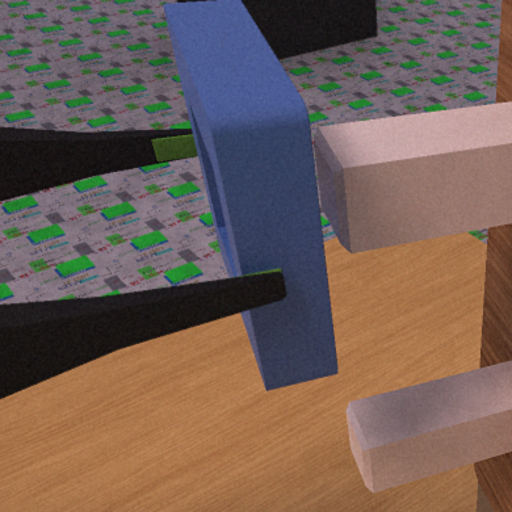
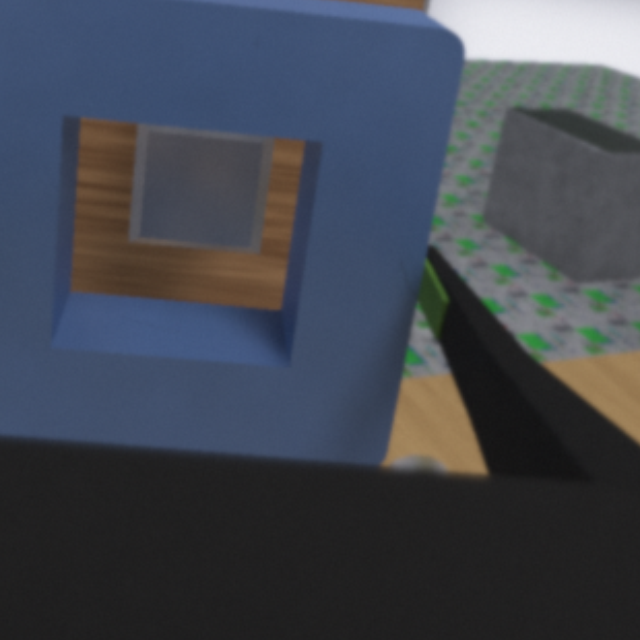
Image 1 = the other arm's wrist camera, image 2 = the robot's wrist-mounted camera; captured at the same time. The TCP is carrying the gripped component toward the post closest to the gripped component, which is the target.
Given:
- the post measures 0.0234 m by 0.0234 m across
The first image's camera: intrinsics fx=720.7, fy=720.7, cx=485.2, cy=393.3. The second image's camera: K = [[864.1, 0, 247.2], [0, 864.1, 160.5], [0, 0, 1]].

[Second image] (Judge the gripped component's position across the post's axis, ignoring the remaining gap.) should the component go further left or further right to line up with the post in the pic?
further right

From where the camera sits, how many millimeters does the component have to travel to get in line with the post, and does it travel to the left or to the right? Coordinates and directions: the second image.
2.1 mm, to the right

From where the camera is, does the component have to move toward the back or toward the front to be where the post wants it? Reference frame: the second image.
back

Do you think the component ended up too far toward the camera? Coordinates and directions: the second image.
Yes

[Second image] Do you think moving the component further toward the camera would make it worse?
Yes
